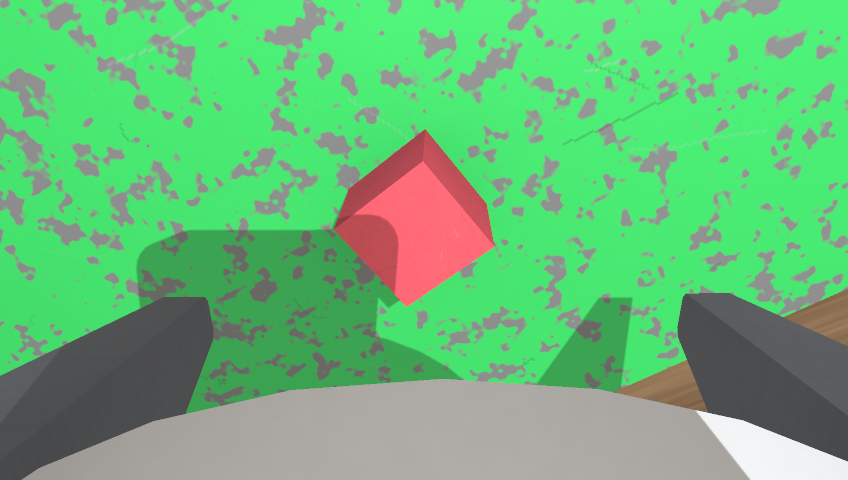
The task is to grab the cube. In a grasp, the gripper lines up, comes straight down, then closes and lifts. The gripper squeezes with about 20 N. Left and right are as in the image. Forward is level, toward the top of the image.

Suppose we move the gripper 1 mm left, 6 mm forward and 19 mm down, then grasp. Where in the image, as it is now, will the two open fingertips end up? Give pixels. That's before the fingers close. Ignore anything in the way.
(231, 237) and (643, 232)

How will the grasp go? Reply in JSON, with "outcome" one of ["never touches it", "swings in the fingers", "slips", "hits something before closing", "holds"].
{"outcome": "holds"}

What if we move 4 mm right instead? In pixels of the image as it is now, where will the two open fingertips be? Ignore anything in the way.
(233, 316) and (703, 312)
